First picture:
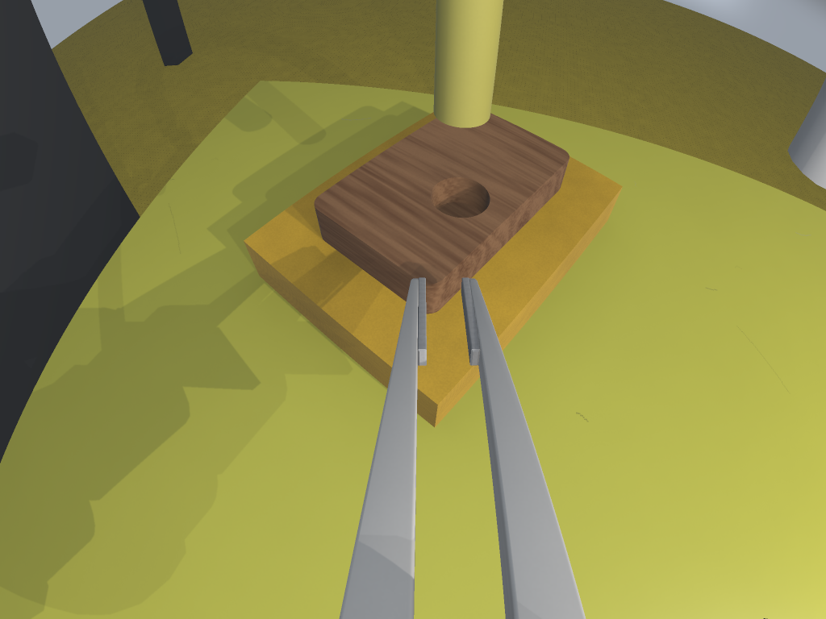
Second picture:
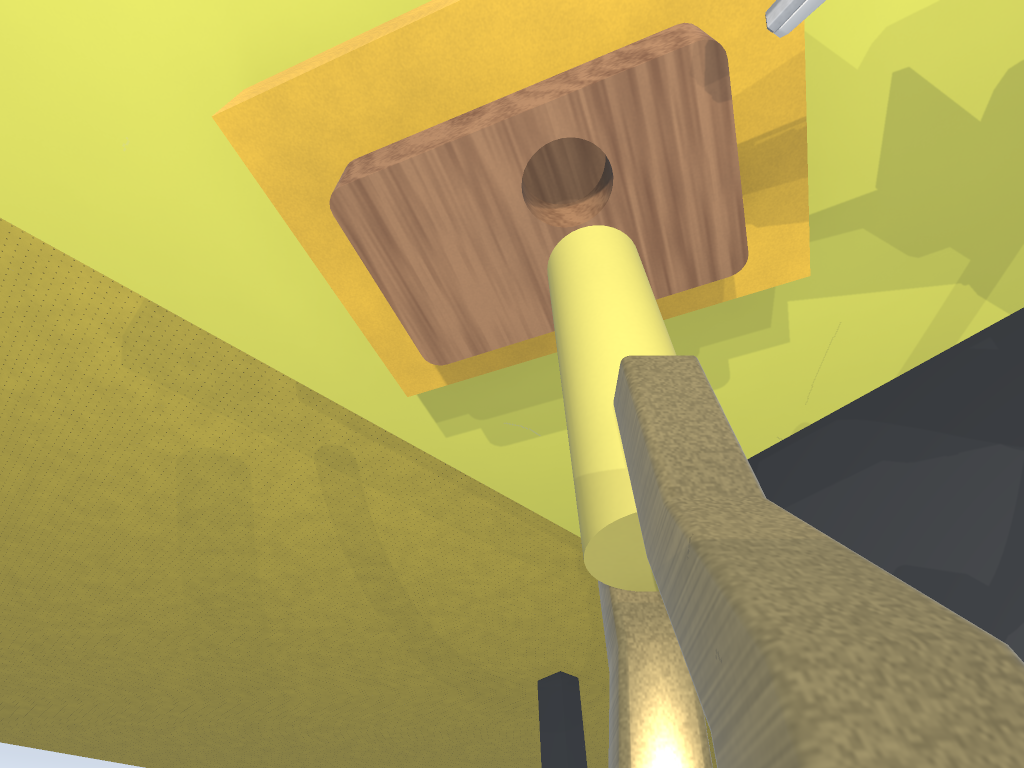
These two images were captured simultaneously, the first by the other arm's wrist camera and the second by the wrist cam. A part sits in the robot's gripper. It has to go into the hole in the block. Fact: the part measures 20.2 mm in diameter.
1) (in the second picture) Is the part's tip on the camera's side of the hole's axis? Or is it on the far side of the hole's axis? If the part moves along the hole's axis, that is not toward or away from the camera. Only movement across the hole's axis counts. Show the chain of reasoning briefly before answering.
The second picture: tip at (592, 267), hole at (567, 184)
The first picture: tip at (461, 112), hole at (460, 196)
Let g be the gap along the axis, d the offset away from the second picture's camera, and s the offset to the right in the second picture
s ≈ 1.5 mm
In the second picture it looks 18.2 mm out along the axis: 0.4 g + 0.92 d - 0.01 s = 18.2
In the first picture it looks 30.6 mm out along the axis: 0.73 g + 0.42 d - 0.54 s = 30.6
Solving: g = 42.2 mm, d = 1.5 mm
So: far side

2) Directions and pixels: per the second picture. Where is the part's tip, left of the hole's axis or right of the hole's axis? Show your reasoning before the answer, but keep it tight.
Tip at (592, 267), hole at (567, 184)
Gap along the axis ≈ 41.8 mm
Pushed straight in, it lands at (574, 189)
Its miss has a component of 5.5 px right
Scale that way ≈ 3.71 px/mm
Offset = 5.5 / 3.71 = 1.5 mm
So: right
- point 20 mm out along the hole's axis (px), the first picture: (464, 159)
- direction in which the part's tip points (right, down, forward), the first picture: [0.01, 0.54, 0.84]
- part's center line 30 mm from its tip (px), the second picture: (614, 353)
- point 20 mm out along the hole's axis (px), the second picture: (574, 217)
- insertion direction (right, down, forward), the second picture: [-0.02, -0.67, 0.74]
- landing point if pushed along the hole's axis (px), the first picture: (454, 196)
